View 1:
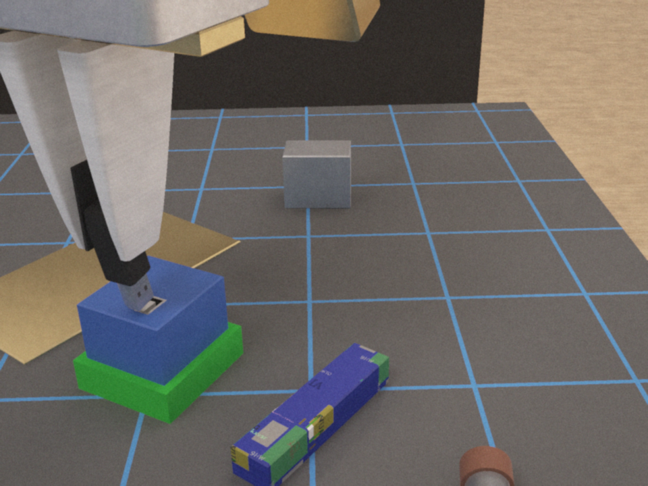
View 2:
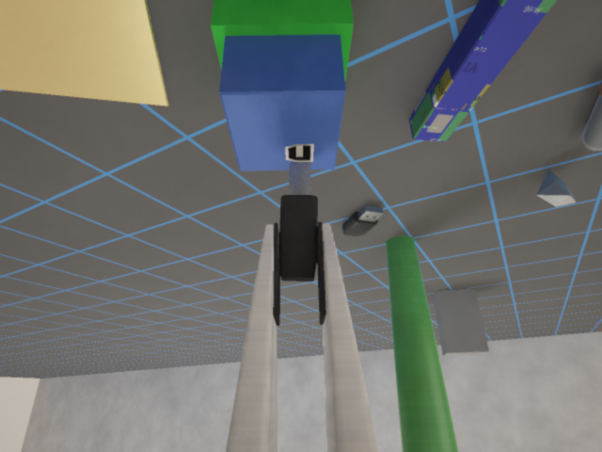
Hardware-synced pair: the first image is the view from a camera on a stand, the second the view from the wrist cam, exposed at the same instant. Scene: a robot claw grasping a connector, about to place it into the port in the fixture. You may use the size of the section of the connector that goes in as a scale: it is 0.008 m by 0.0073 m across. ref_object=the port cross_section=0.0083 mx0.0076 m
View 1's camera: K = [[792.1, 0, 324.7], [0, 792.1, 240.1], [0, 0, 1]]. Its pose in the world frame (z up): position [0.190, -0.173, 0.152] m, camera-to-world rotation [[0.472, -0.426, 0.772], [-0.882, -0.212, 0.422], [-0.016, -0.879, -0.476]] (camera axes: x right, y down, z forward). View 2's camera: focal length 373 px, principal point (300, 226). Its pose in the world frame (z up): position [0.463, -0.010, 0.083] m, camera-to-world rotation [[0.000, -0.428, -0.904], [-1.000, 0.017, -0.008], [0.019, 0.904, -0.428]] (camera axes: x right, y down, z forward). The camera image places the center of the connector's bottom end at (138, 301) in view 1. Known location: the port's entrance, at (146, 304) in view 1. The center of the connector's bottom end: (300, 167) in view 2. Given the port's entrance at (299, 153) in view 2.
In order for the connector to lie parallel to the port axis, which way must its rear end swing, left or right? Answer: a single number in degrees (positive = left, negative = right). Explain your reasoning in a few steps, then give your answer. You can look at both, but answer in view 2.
Leading end at (300, 167)
30 mm back along its center line: (298, 253)
If it were straight, that would be at (301, 248)
The difference has a component of 3.8 px left
At about 3.17 px/mm, that's 3.8 / 3.17 = 1.2 mm
Its rear end leans asin(1.2 / 30) = 2° that way, so its leading end points right
Answer: -2

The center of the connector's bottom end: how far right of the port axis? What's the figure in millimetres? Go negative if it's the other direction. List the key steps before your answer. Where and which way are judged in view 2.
Leading end at (300, 167), port at (299, 153)
Gap along the axis ≈ 3.0 mm
Pushed straight in, it lands at (299, 159)
Its miss has a component of 0.3 px right
Scale that way ≈ 2.92 px/mm
Offset = 0.3 / 2.92 = 0.1 mm
Answer: 0.1

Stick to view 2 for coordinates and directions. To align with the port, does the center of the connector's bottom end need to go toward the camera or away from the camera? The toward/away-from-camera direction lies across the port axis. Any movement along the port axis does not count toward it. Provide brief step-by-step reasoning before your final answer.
View 2: leading end at (300, 167), port at (299, 153)
View 1: leading end at (138, 301), port at (146, 304)
Let g be the gap along the axis, d the offset away from view 2's camera, and s the offset to the right in view 2
s ≈ 0.1 mm
In view 2 it looks 4.7 mm out along the axis: 0.81 g + 0.59 d = 4.7
In view 1 it looks 1.1 mm out along the axis: 0.85 g - 0.38 d - 0.36 s = 1.1
Solving: g = 3.0 mm, d = 3.8 mm
Answer: toward

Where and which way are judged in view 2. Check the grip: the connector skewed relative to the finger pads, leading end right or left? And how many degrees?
right, 2°

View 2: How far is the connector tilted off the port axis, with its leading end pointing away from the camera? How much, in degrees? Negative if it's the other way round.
-10

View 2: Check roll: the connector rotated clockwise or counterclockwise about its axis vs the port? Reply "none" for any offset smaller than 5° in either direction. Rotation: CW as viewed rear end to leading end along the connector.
none
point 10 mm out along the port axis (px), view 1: (142, 278)
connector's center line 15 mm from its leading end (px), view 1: (126, 266)
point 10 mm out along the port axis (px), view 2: (300, 178)
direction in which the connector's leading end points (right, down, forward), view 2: [0.02, -0.96, 0.27]
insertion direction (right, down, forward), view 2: [-0.02, -0.90, 0.43]
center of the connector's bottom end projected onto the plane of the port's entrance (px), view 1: (139, 309)

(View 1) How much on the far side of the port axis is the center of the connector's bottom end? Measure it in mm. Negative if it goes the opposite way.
-2.8

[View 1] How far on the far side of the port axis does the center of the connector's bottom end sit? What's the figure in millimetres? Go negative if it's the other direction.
-2.8
